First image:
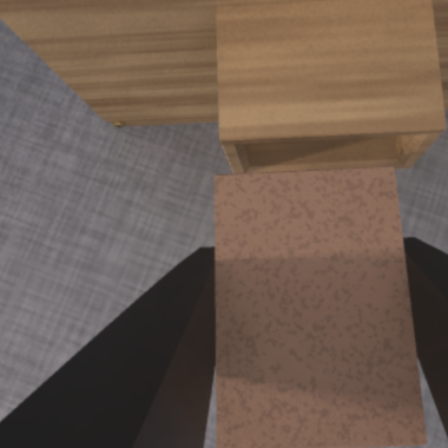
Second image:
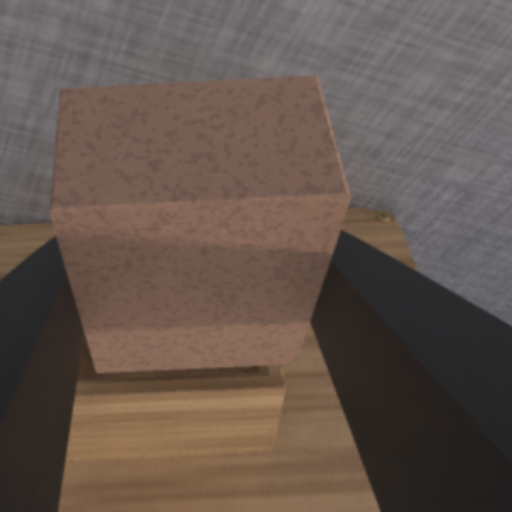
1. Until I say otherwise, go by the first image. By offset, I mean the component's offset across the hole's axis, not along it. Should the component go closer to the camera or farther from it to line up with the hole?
Farther
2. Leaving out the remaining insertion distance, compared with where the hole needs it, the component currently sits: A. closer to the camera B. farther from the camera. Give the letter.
A
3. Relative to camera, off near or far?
Near
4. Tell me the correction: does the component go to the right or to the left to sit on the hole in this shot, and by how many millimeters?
To the right, 7.5 millimeters
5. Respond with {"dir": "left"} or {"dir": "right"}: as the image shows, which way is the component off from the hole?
{"dir": "left"}
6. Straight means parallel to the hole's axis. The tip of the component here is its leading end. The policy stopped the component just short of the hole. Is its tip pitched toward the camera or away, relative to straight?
Its tip is pitched away from the camera.
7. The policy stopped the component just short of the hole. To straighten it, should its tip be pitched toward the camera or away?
Its tip should be pitched toward the camera.
